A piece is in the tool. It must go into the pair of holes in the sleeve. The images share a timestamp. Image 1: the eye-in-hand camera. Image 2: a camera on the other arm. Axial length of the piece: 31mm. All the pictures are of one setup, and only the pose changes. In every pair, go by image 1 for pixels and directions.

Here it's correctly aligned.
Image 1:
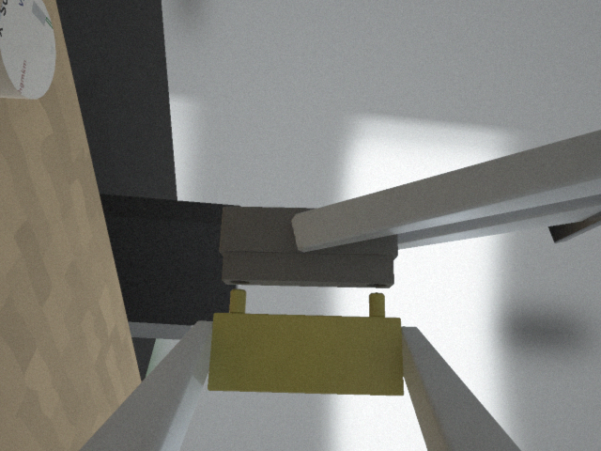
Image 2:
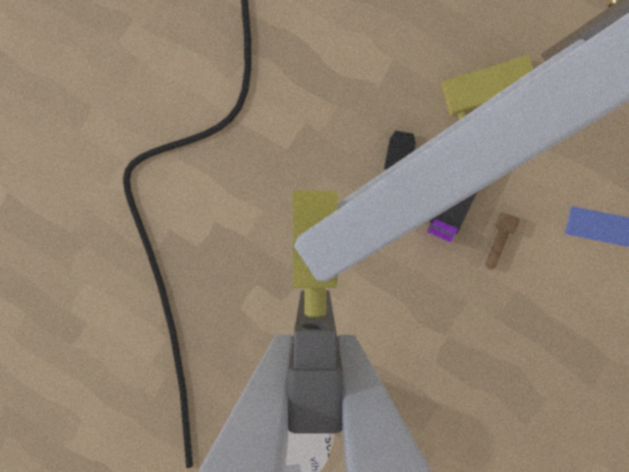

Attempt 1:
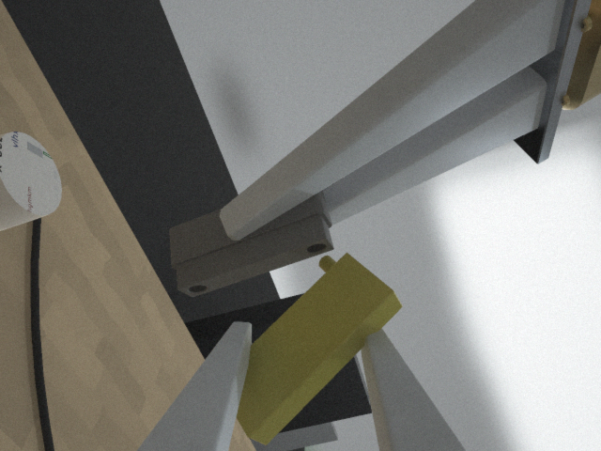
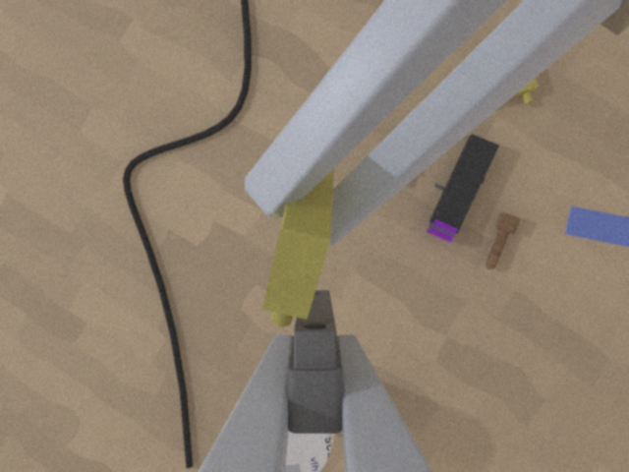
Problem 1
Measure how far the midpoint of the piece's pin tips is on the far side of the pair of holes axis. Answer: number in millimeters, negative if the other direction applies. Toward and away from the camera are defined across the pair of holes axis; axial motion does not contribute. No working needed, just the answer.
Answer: 5.6
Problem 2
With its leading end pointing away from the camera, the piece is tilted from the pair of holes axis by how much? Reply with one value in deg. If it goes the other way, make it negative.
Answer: 24
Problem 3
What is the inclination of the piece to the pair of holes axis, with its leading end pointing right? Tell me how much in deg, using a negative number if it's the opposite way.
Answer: -23
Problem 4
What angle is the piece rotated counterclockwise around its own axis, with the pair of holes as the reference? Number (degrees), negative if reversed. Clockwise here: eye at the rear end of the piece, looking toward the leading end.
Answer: 0
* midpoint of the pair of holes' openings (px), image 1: [255, 269]
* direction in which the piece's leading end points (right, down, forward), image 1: [-0.55, -0.46, 0.70]

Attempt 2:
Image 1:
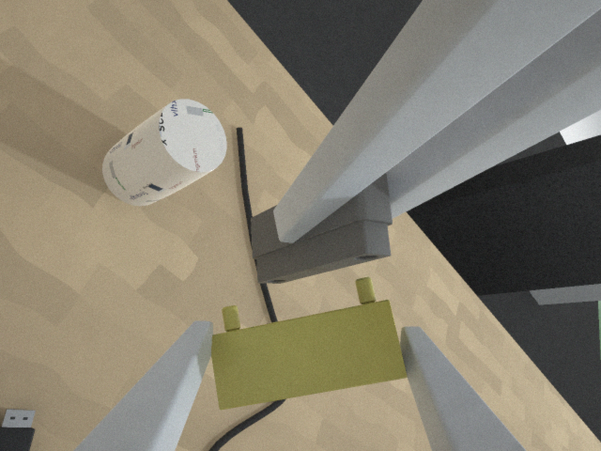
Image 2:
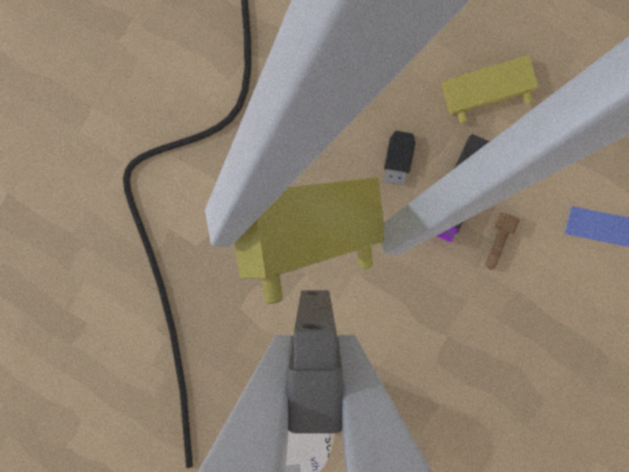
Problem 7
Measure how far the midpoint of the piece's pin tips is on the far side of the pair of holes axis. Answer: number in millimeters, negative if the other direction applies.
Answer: 4.1
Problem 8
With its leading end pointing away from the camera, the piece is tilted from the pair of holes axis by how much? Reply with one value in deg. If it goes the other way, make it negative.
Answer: -3
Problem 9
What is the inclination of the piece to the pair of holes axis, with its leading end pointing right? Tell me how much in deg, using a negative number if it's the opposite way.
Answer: -7
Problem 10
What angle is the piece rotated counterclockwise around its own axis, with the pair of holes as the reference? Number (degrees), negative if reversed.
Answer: -41
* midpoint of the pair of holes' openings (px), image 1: [315, 271]
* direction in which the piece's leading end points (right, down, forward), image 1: [-0.19, -0.96, 0.20]
